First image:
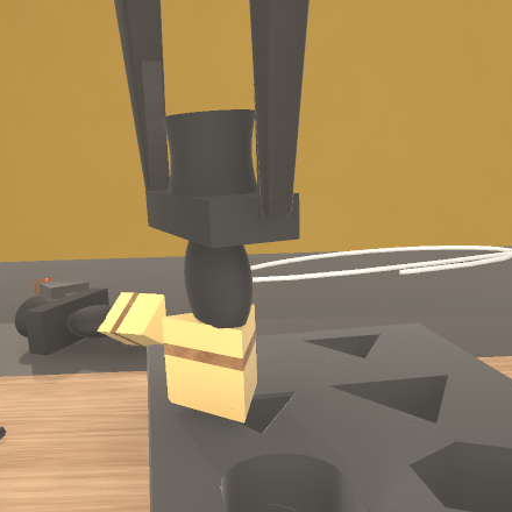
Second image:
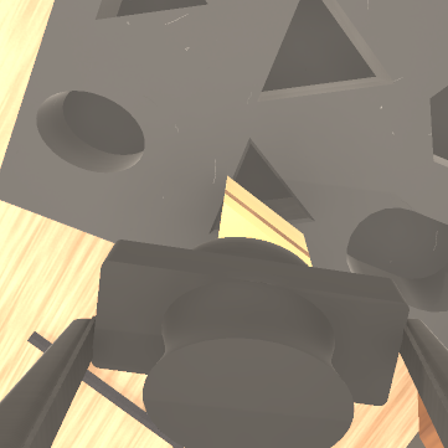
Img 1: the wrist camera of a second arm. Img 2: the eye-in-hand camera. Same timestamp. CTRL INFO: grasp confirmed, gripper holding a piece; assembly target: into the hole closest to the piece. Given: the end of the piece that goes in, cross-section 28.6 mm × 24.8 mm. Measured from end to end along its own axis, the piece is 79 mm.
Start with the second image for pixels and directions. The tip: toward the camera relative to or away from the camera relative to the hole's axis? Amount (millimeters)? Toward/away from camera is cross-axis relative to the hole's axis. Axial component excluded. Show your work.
The second image: tip at (248, 224), hole at (257, 198)
The first image: tip at (223, 403), hole at (250, 407)
Let g be the gap along the axis, d the offset away from the second image's camera, and s the offset to the right in the second image
s ≈ -3.2 mm
In the second image it looks 7.5 mm out along the axis: 0.31 g + 0.95 d + 0.03 s = 7.5
In the first image it looks 1.5 mm out along the axis: 0.92 g - 0.21 d - 0.32 s = 1.5
Solving: g = 2.2 mm, d = 7.3 mm
Answer: Away, 7.3 mm
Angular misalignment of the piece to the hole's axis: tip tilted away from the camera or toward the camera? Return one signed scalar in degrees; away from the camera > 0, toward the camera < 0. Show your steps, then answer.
Tip at (248, 224)
50 mm back along its center line: (248, 309)
If it were straight, that would be at (248, 309)
The difference has a component of 0.0 px toward the camera
At about 4.39 px/mm, that's 0.0 / 4.39 = 0.0 mm
Its tail end leans asin(0.0 / 50) = 0° that way
Answer: 0
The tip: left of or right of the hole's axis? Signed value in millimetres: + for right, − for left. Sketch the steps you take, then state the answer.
Tip at (248, 224), hole at (257, 198)
Gap along the axis ≈ 2.1 mm
Pushed straight in, it lands at (248, 222)
Its miss has a component of 10.6 px left
Scale that way ≈ 3.34 px/mm
Offset = 10.6 / 3.34 = 3.2 mm
Answer: -3.2
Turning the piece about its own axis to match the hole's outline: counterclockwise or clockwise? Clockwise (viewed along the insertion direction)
Clockwise
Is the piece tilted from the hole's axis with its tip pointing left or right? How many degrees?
0°
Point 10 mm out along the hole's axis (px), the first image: (249, 375)
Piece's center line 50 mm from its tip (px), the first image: (214, 229)
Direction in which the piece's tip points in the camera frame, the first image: [0.05, 0.95, 0.30]
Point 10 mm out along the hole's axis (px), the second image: (258, 209)
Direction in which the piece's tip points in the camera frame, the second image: [0.00, -0.22, 0.97]
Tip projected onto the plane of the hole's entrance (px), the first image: (224, 410)
